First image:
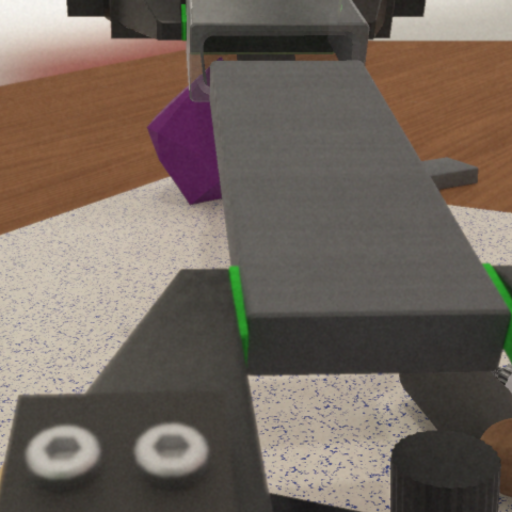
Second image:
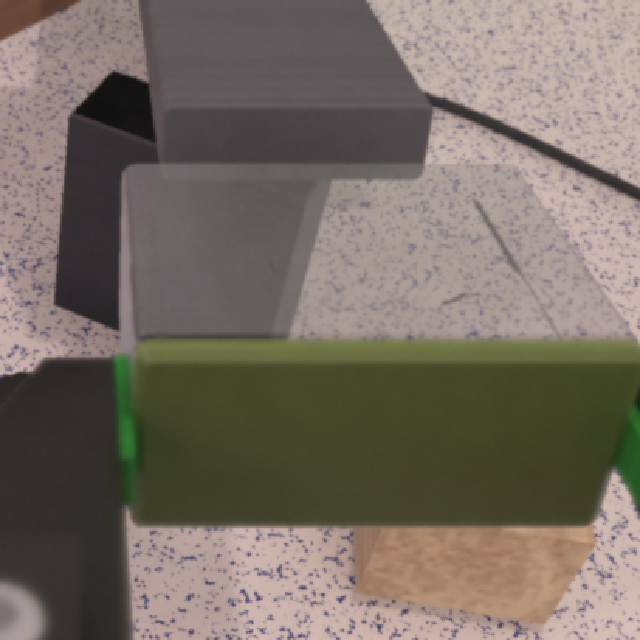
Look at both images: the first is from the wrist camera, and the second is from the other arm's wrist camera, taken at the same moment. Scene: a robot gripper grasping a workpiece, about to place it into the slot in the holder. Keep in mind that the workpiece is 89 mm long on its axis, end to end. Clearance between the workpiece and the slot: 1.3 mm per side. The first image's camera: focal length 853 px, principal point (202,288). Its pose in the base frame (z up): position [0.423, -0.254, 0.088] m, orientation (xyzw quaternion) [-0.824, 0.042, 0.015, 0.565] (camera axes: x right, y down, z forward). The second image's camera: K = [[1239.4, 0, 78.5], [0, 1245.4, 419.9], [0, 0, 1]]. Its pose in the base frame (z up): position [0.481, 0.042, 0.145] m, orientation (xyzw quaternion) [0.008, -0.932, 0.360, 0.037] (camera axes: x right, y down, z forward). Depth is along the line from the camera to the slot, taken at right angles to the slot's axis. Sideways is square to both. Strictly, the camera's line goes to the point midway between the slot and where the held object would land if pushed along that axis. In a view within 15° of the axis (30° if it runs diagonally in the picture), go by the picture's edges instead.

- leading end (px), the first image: (285,82)
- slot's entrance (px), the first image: (278,63)
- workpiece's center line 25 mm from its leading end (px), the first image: (302,131)
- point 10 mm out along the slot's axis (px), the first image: (283,79)
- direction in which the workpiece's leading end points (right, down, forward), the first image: [-0.04, -0.55, 0.83]
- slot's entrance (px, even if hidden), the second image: (311,243)
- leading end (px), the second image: (295,144)
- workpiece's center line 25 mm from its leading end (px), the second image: (268,68)
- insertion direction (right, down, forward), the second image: [0.00, 0.58, -0.82]
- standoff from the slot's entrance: 20 mm
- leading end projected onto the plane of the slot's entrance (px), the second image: (322,219)
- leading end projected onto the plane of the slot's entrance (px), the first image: (275,51)

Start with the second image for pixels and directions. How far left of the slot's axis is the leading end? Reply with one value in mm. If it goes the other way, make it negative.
-2

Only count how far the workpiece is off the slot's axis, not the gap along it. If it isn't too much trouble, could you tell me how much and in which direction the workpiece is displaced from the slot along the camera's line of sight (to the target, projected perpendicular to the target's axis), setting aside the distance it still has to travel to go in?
2 mm toward the camera

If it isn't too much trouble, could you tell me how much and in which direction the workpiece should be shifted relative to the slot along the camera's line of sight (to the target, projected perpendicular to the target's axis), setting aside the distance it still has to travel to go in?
2 mm away from the camera
